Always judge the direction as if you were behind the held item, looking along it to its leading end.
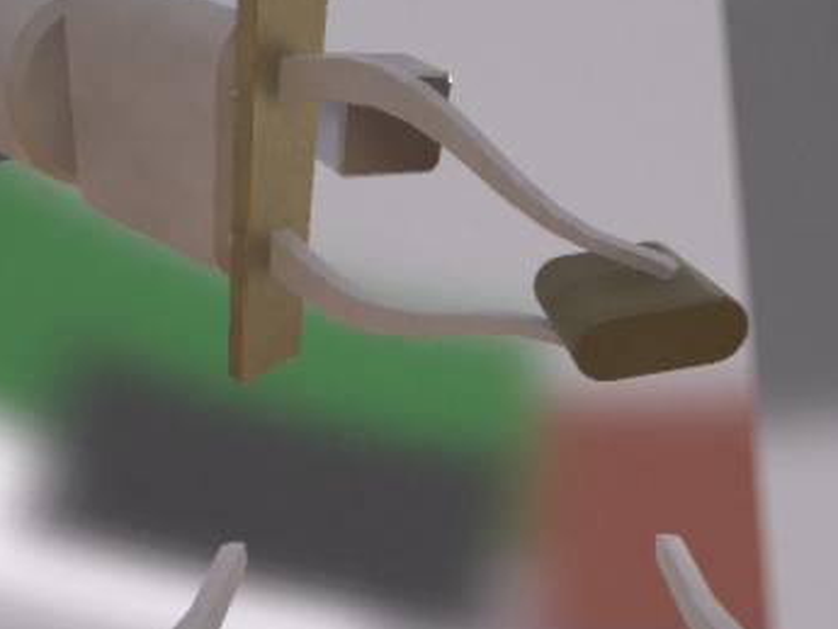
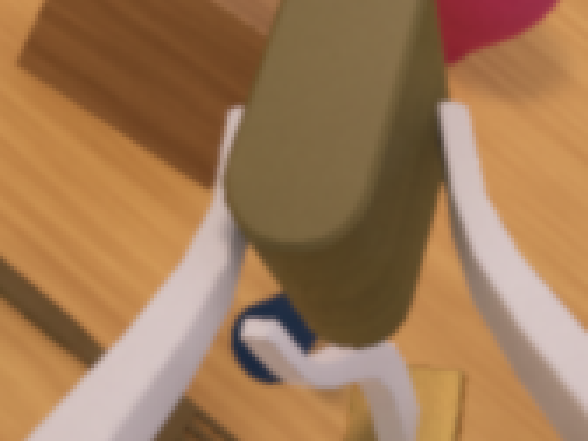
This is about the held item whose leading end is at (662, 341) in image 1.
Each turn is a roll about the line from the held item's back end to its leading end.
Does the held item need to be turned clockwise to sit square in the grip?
no
